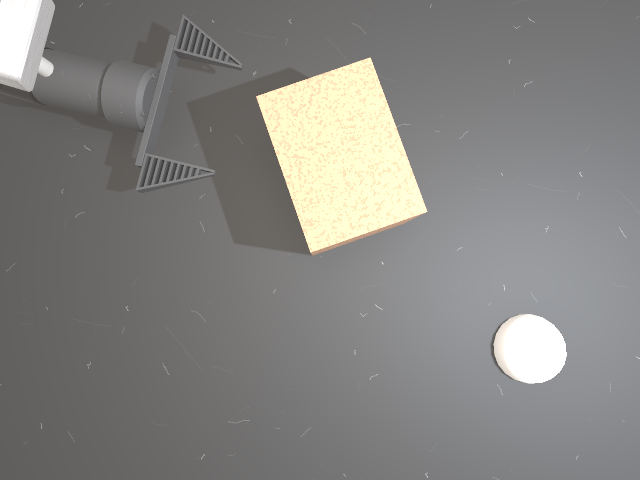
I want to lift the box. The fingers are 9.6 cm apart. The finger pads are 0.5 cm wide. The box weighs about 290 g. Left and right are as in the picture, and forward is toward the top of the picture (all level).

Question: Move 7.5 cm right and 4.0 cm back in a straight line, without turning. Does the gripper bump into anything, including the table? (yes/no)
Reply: yes
